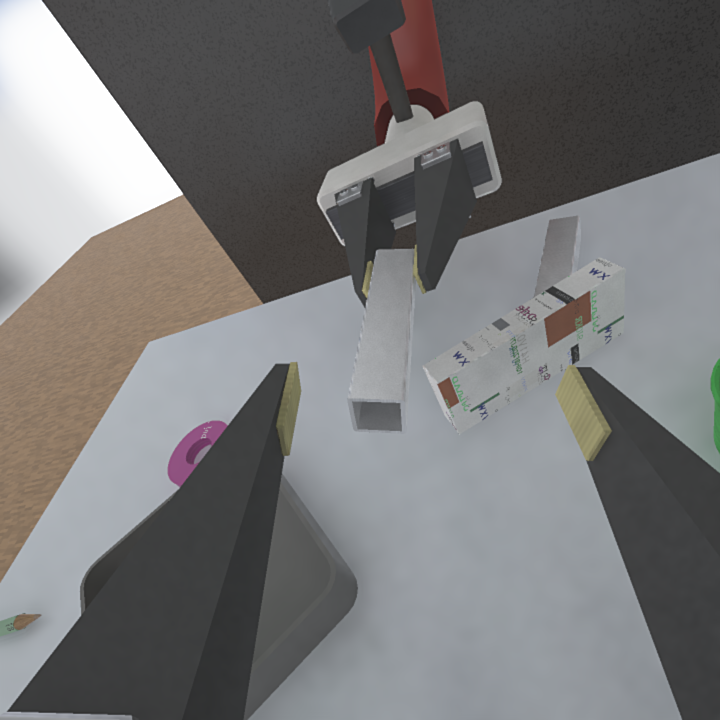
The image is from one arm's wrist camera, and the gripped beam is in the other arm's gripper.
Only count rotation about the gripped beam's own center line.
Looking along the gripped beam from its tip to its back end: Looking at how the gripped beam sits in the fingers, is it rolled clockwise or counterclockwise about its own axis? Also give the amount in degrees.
Clockwise, 20 degrees

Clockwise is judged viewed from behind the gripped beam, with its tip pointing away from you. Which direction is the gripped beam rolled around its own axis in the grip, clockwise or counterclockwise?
Counterclockwise

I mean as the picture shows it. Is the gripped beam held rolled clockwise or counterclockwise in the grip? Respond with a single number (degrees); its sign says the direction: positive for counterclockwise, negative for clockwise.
-20
